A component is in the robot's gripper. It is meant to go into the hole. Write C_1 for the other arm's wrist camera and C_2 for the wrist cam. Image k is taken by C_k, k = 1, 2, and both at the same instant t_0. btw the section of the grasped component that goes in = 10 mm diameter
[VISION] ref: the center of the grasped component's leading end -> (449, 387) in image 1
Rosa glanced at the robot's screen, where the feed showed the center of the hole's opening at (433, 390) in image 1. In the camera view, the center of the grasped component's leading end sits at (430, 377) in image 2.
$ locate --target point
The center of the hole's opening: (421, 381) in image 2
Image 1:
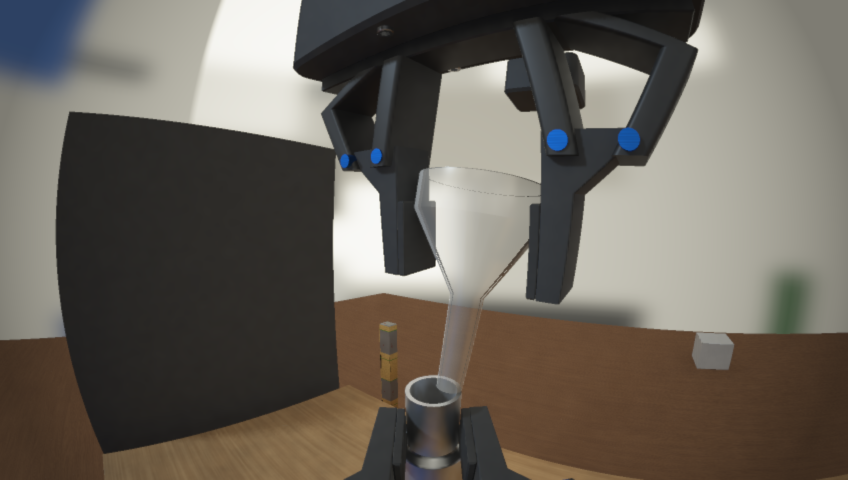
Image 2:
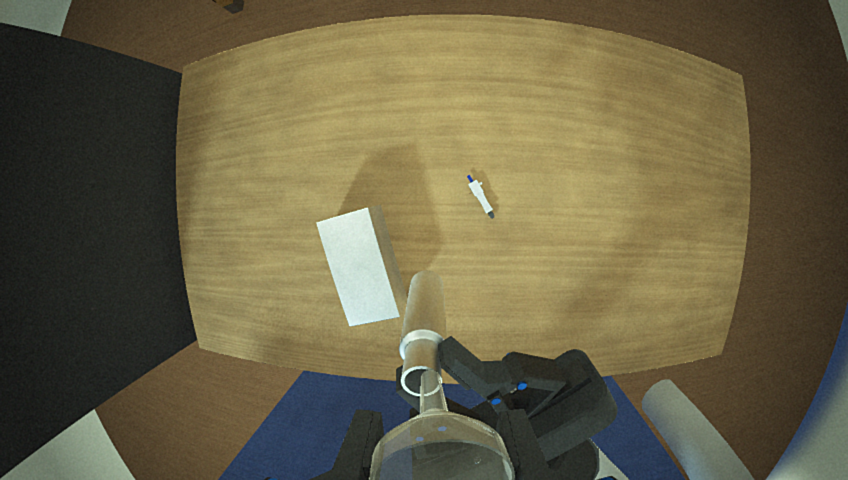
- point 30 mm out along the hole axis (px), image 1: (434, 300)
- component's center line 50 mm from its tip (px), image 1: (478, 227)
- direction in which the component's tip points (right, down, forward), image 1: [-0.15, 0.99, 0.03]
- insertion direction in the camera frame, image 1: [0.00, 0.99, 0.13]
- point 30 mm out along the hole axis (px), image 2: (418, 433)
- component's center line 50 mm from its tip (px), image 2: (439, 458)
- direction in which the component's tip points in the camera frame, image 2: [-0.03, -0.08, 1.00]
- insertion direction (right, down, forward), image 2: [0.03, -0.26, 0.97]
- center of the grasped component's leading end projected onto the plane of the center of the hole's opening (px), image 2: (430, 376)
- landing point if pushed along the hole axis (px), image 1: (449, 389)

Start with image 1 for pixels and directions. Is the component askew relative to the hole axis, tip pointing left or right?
left

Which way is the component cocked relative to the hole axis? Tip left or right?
left

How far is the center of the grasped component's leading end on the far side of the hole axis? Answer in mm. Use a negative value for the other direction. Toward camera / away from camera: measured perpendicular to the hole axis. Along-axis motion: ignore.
0

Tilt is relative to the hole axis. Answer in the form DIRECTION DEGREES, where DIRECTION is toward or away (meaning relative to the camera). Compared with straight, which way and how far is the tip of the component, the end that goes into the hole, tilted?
toward 6

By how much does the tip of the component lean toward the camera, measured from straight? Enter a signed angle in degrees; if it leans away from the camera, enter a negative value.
6°

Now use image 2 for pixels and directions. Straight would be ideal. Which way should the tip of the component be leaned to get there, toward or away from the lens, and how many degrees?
Toward the lens, 10°
